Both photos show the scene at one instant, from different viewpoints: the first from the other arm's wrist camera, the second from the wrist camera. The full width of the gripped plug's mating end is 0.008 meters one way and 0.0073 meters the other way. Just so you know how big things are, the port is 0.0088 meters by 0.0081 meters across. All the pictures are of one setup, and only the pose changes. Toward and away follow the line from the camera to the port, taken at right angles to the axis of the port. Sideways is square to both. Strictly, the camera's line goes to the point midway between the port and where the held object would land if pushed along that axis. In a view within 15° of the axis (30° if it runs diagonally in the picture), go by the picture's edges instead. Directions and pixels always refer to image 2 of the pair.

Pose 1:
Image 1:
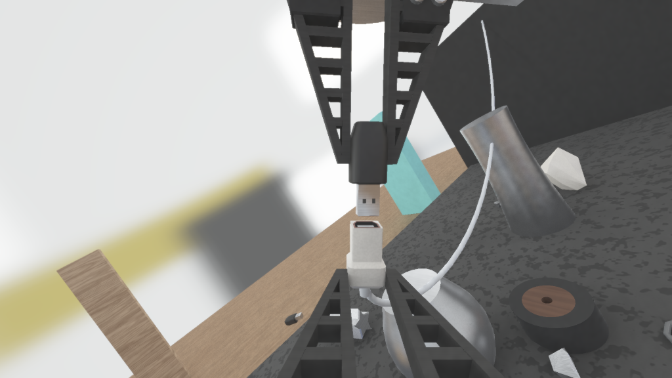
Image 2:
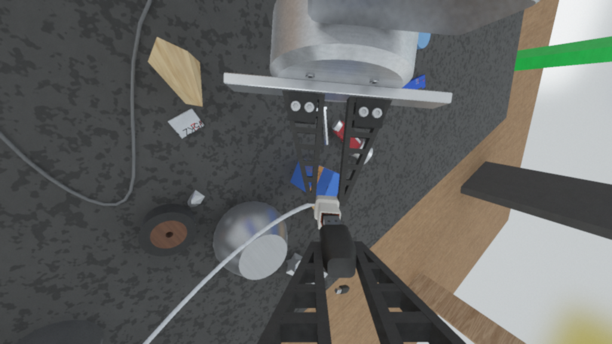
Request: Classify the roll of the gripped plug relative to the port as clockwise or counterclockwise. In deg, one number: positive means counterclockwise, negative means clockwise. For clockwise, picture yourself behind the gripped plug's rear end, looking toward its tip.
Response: +6
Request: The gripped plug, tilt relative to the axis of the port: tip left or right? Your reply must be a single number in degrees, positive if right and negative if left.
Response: +1
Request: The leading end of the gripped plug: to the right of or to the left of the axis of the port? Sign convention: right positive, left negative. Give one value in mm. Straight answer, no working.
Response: +1
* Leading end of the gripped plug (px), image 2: (330, 222)
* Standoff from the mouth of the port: 4 mm

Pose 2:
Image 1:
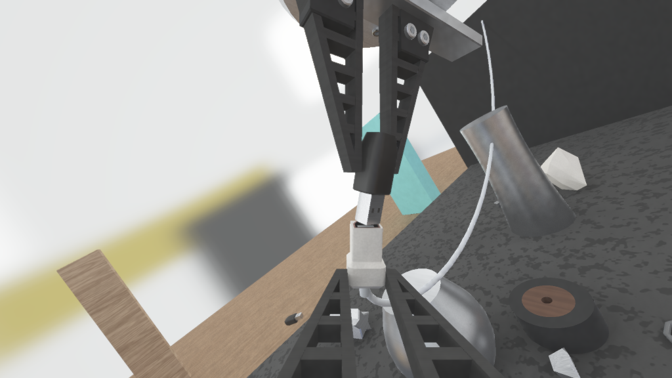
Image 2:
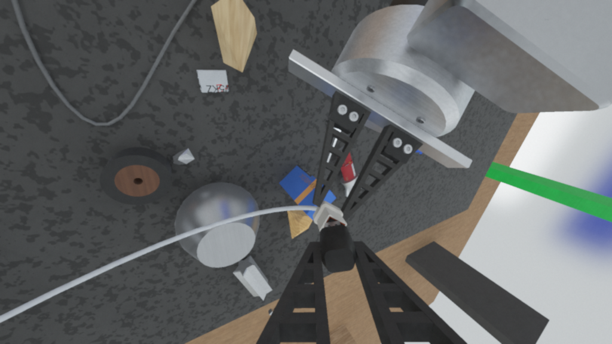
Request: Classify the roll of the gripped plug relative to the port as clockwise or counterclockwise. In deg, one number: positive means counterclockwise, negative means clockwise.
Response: +40
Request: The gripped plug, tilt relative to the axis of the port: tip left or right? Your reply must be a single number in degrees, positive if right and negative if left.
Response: +5
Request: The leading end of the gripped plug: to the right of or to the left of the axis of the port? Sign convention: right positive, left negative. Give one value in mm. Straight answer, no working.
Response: 0
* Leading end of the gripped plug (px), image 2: (333, 228)
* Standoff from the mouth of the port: 1 mm

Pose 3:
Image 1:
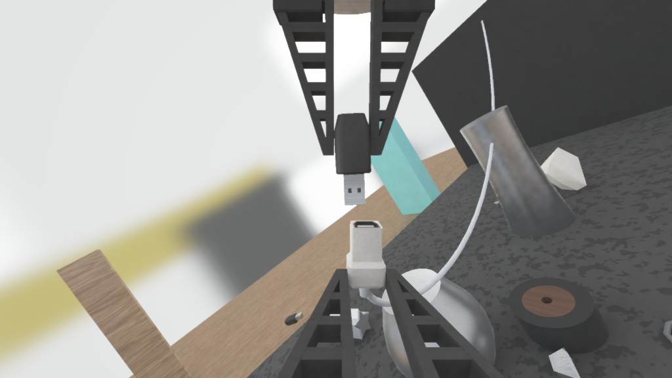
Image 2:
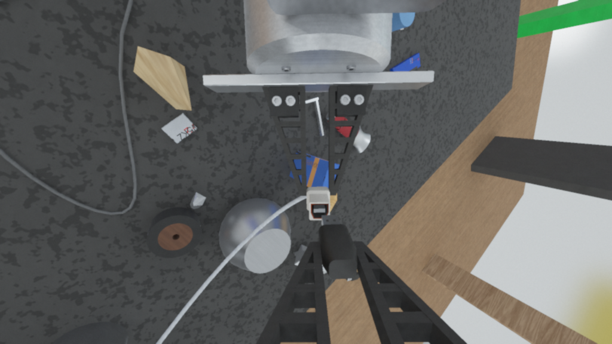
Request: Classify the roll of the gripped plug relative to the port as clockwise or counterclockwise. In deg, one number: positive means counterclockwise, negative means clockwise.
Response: 0
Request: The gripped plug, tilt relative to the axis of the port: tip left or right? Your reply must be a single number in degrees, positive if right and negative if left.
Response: -2
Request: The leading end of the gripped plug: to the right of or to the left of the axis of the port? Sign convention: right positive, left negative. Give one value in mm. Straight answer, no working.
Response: +4
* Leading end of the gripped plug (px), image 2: (329, 221)
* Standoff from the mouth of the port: 8 mm

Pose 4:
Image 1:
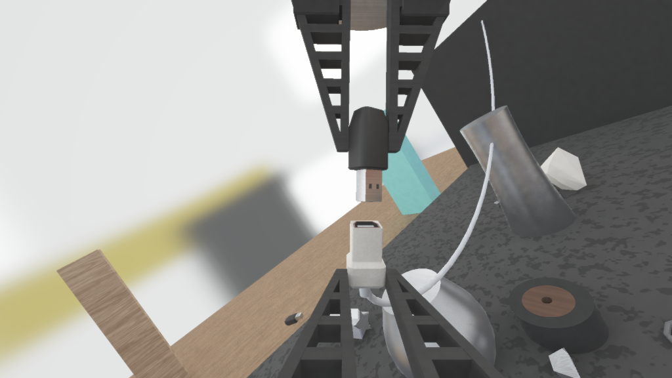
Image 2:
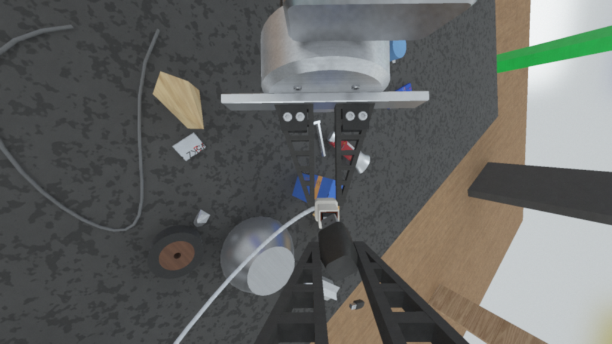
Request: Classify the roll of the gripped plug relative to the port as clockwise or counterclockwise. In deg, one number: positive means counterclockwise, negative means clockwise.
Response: +31
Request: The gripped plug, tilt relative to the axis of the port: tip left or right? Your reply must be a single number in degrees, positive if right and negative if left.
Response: +3
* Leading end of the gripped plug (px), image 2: (330, 222)
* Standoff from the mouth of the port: 10 mm
